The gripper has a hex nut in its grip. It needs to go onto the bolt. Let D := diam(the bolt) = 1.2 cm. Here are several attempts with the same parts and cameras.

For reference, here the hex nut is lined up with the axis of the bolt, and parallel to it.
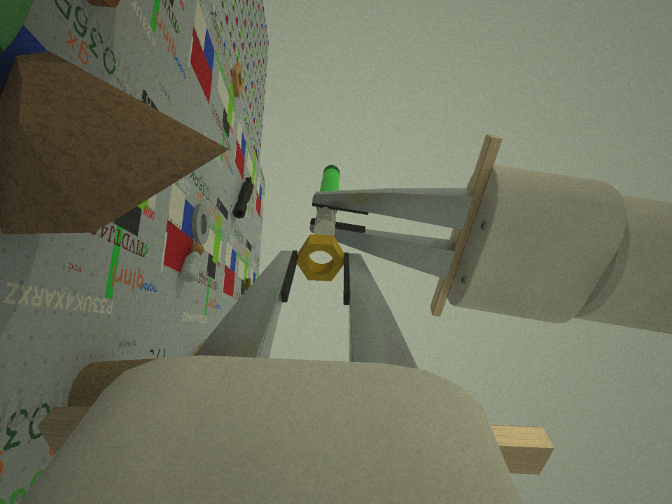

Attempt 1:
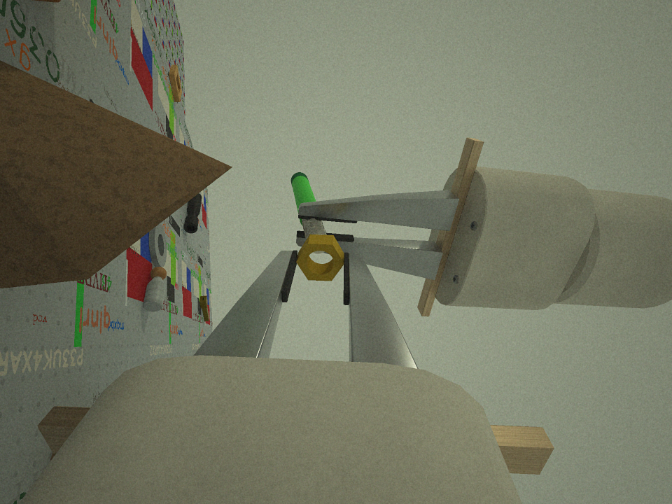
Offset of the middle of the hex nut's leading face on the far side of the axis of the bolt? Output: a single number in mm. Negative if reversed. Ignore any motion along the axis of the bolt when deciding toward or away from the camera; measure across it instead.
-2.5
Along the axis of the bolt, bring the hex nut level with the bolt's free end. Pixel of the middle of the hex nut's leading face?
[317, 240]
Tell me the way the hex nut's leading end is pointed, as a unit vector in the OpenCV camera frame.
[0.02, -0.48, 0.88]

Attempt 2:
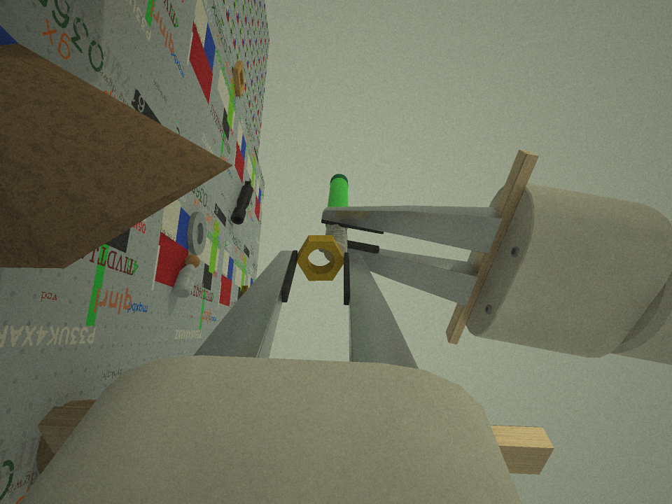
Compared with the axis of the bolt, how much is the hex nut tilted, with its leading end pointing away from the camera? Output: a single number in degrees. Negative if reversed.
9
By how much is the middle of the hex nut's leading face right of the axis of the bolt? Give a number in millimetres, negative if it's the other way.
-7.5
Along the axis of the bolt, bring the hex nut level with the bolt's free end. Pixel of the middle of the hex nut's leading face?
[320, 251]
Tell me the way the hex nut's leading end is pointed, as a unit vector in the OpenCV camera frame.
[-0.08, -0.35, 0.93]
